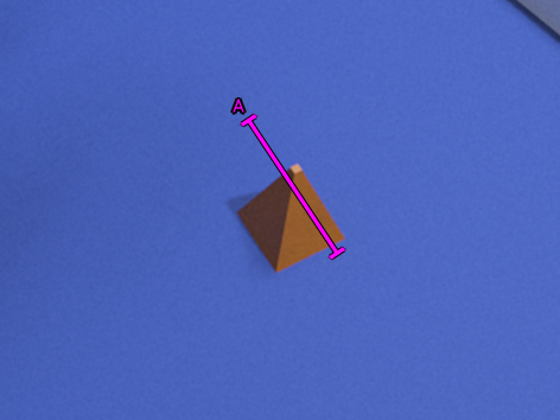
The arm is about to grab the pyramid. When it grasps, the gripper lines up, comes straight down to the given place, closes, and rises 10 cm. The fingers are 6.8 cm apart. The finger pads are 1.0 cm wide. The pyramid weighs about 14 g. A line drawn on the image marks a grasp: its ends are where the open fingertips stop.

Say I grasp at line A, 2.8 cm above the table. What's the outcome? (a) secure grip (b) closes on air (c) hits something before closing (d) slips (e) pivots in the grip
a
